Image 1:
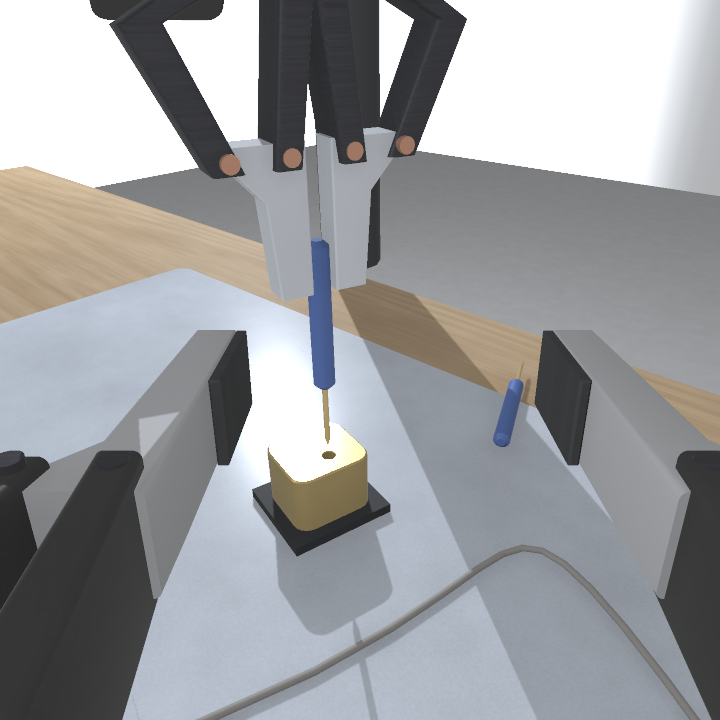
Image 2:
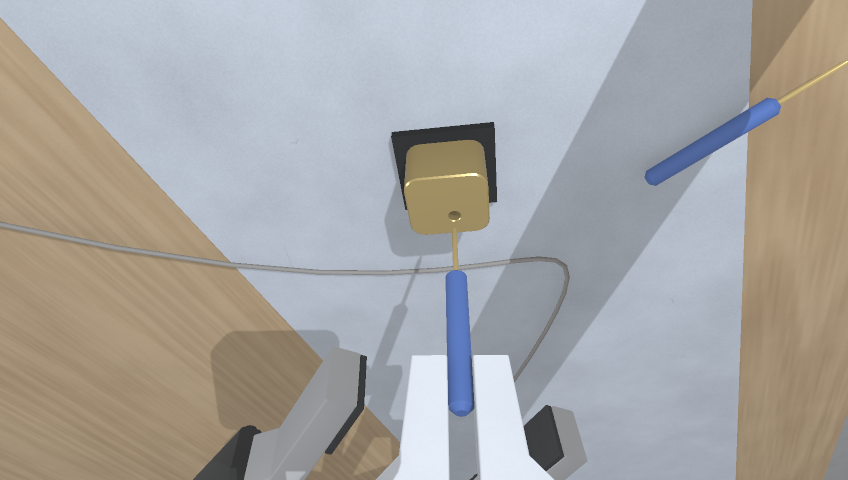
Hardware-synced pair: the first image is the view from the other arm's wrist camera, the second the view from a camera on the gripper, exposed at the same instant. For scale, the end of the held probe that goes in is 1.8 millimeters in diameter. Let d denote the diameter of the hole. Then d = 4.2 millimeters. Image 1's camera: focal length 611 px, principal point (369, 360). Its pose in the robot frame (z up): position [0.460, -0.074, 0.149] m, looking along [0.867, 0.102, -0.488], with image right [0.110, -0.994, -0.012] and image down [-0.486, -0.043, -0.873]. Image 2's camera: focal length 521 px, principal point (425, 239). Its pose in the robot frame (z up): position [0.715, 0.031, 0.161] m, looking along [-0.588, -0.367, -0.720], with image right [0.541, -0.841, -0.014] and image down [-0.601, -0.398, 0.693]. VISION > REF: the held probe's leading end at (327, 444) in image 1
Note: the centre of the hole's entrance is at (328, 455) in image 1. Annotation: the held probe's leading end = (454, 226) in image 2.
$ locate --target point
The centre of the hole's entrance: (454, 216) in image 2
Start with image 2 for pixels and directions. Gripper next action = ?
It's lined up and straight, so guide it straight in.
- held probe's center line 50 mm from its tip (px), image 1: (320, 304)
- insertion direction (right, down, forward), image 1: [0.01, 0.87, 0.49]
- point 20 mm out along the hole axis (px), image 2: (456, 257)
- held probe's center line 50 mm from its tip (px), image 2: (458, 348)
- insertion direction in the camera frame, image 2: [0.01, -0.69, 0.72]
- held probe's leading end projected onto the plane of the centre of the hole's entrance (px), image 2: (453, 217)
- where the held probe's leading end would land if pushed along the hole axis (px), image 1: (328, 456)
